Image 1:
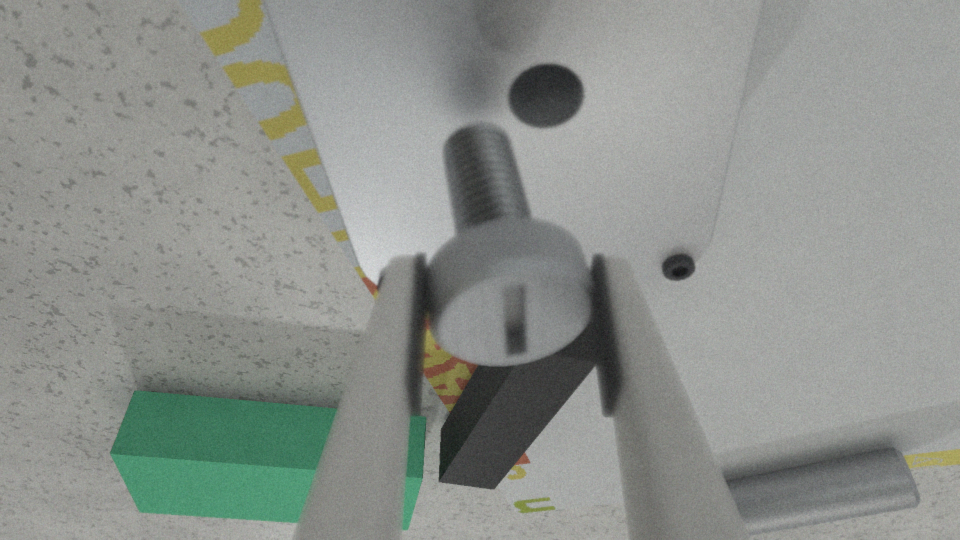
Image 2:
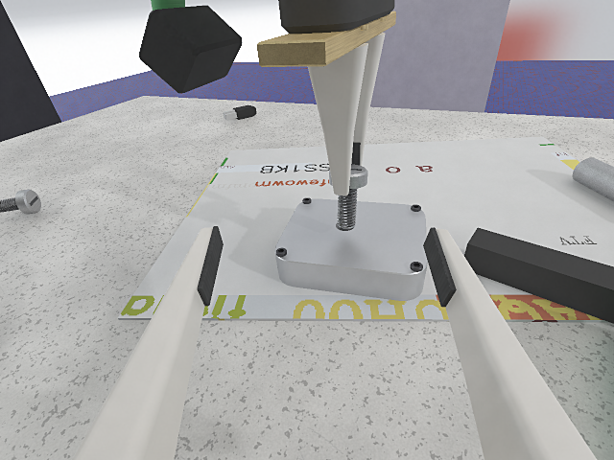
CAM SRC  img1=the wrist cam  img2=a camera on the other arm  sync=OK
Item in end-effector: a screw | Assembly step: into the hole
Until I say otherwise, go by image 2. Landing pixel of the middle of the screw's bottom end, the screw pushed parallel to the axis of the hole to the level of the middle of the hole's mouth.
(346, 236)
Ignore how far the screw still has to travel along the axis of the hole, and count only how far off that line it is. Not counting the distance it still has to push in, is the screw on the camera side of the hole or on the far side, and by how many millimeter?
On the camera side, 11 mm.
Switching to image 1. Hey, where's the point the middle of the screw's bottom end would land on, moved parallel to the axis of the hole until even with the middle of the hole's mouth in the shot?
(476, 116)
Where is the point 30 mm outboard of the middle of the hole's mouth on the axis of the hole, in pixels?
(562, 249)
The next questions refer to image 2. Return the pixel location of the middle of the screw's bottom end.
(346, 224)
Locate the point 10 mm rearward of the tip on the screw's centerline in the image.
(347, 207)
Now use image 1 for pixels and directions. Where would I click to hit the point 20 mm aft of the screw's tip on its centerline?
(499, 252)
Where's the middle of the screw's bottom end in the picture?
(476, 149)
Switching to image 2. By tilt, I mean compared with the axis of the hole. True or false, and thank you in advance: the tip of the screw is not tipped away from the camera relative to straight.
True
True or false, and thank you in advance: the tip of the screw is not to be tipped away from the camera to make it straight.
False
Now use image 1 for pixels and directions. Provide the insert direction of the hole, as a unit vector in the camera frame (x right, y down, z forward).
[0.00, -0.75, 0.66]
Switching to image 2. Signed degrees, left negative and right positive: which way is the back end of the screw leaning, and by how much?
+2°
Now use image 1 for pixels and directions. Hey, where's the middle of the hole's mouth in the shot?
(546, 97)
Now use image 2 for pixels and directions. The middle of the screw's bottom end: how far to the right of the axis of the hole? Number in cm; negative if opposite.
0.1
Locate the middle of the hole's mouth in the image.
(345, 225)
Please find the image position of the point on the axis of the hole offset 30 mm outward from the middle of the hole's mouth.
(344, 177)
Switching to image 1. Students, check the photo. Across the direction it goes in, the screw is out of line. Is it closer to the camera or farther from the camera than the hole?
Farther
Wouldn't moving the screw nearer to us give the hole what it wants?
Yes
